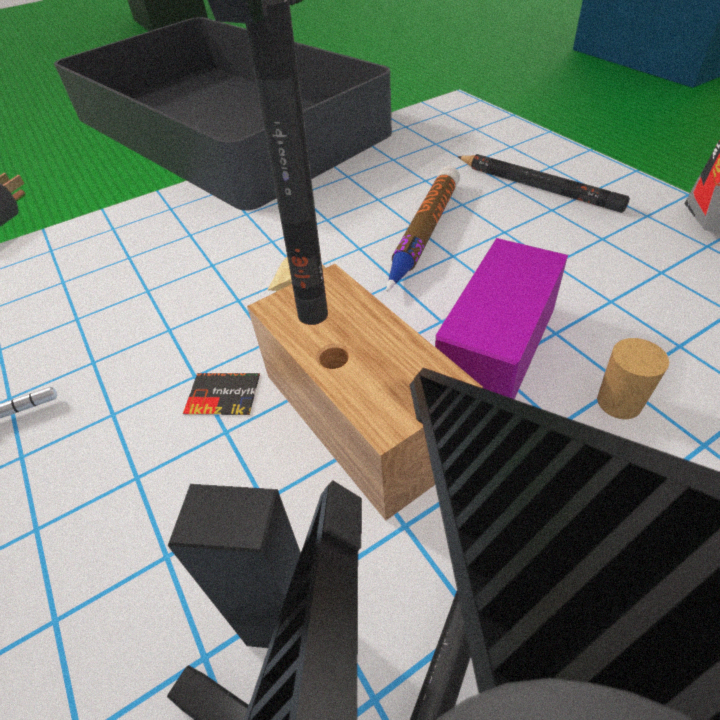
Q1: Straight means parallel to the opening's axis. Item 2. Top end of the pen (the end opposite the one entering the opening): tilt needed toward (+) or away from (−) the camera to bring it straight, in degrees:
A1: 1.6°

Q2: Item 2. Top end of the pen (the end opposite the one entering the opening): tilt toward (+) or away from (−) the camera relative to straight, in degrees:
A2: -1.6°

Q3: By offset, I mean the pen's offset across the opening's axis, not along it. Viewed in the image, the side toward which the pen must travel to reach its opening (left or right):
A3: Right

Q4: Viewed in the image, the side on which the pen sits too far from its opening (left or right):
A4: Left

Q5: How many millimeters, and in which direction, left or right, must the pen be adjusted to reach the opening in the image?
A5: 4.8 mm, right

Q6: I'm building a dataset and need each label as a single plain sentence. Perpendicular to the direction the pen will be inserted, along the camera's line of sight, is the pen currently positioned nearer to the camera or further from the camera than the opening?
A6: It is positioned further from the camera.
